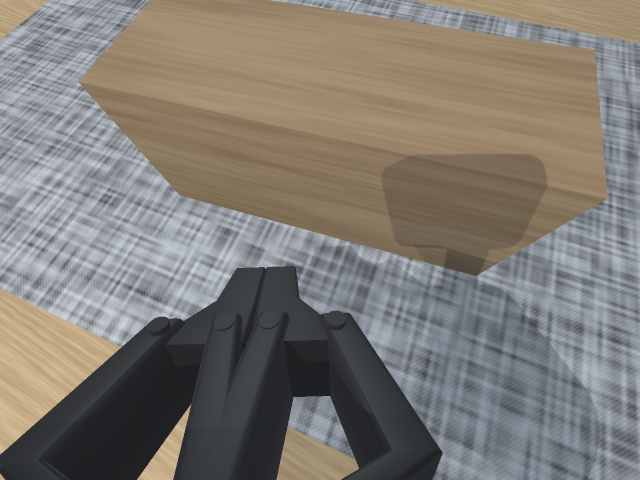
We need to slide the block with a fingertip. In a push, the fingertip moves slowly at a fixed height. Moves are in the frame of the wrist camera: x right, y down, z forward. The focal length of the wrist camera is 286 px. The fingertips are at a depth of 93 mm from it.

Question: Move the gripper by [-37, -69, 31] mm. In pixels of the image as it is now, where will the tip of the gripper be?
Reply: [196, 121]

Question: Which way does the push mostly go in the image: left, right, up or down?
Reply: up

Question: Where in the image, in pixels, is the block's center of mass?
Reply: [333, 141]

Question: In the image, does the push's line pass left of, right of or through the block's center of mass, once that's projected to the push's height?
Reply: Left of it

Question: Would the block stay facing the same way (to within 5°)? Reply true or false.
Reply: false
